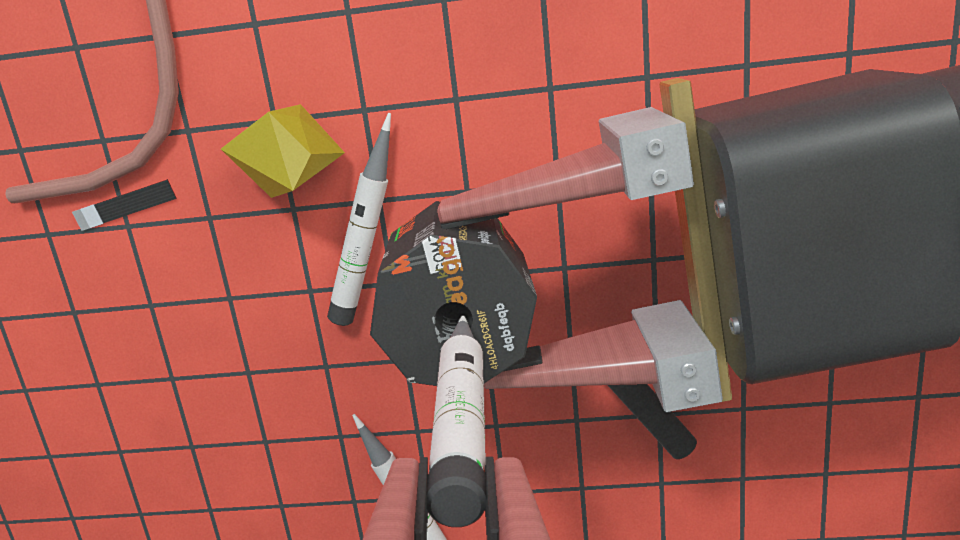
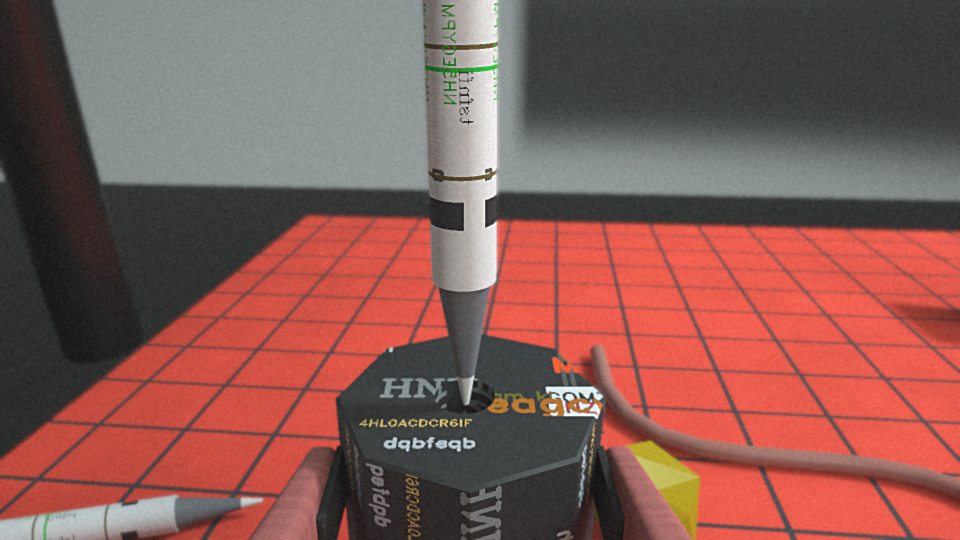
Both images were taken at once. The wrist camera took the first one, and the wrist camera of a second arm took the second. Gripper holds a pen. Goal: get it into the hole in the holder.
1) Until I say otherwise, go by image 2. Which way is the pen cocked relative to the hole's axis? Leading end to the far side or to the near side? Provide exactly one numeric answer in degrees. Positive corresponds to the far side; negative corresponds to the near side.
-1
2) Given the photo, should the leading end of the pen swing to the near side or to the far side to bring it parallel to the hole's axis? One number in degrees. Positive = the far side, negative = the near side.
1
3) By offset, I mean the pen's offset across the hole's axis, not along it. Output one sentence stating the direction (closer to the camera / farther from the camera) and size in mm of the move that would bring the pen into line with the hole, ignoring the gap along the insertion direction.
Move it 3 mm farther from the camera.
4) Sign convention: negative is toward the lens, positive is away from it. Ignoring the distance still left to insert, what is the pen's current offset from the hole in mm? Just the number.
-3
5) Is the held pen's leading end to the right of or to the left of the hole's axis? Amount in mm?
0 mm
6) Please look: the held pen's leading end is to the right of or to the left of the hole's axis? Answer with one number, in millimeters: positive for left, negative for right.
0
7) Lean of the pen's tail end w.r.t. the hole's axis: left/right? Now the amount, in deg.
left, 1 deg
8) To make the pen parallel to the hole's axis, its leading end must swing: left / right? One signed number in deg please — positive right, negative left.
-1
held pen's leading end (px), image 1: [463, 317]
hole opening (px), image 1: [453, 319]
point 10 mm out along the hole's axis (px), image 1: [453, 333]
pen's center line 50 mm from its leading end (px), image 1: [459, 403]
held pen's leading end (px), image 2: [465, 403]
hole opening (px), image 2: [464, 395]
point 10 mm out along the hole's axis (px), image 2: [464, 348]
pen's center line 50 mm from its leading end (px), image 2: [461, 124]
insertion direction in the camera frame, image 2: [0.00, 0.90, 0.43]
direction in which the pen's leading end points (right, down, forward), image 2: [0.01, 0.92, 0.40]
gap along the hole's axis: 0 mm
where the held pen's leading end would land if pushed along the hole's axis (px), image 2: [465, 404]
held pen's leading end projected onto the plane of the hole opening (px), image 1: [463, 317]
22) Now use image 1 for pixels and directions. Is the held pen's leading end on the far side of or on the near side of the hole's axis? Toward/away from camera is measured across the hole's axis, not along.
near side
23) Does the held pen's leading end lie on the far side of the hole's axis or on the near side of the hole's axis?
near side
